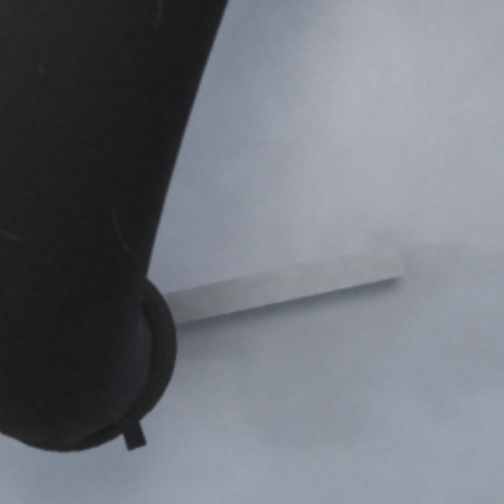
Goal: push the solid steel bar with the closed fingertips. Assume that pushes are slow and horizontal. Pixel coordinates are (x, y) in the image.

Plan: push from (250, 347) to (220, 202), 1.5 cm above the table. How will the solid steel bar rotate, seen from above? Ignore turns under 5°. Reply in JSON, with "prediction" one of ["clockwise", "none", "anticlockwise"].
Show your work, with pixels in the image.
In the image, it goes mostly up.
The center of mass is at (277, 286).
The push's line passes left of the center of mass.
Pushing up, left of the center of mass, turns it clockwise.
Answer: {"prediction": "clockwise"}
